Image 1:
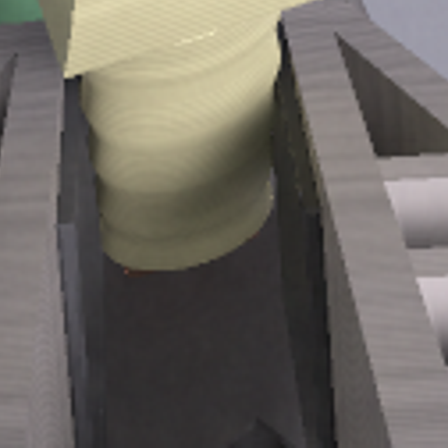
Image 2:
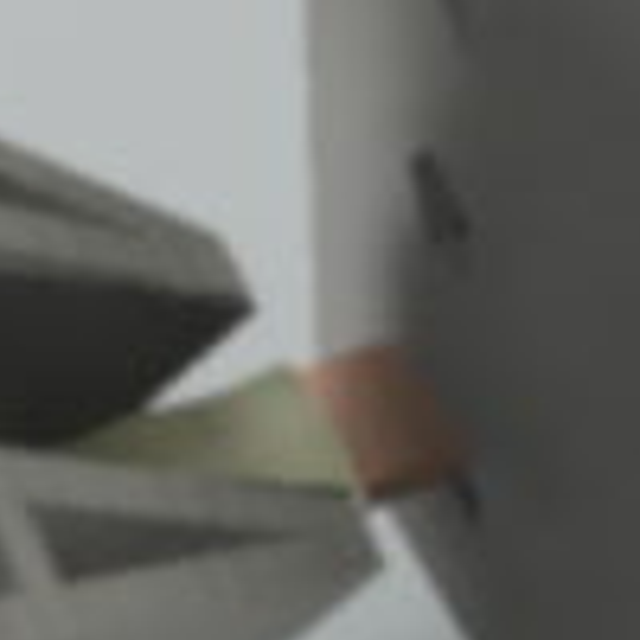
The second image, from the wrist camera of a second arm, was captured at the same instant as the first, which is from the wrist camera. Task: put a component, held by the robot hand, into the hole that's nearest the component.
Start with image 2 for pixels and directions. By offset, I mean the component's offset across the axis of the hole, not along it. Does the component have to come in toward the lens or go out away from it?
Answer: out
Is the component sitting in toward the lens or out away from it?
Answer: in
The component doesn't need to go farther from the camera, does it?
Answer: Yes, it does.
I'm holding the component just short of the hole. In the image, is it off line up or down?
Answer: up
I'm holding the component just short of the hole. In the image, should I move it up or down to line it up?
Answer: down
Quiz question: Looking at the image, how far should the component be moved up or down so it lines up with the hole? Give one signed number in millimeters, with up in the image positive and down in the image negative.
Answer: -3 mm
